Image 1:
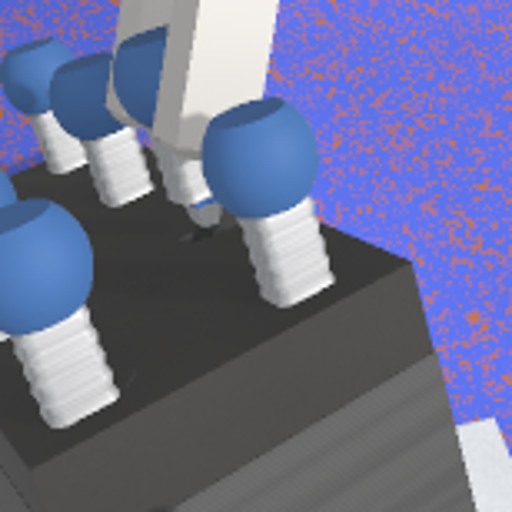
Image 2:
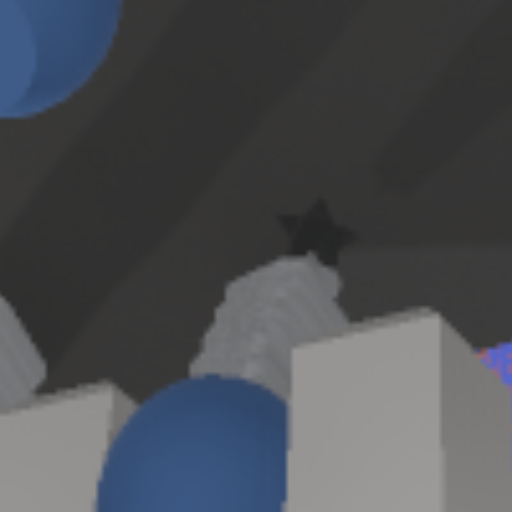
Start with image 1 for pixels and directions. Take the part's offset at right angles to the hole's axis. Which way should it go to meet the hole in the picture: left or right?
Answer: Left
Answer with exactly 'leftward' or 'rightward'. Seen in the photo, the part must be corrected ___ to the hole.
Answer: leftward
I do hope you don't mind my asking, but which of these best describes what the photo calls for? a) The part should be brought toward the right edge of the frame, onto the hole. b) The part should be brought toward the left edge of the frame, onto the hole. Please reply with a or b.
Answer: b
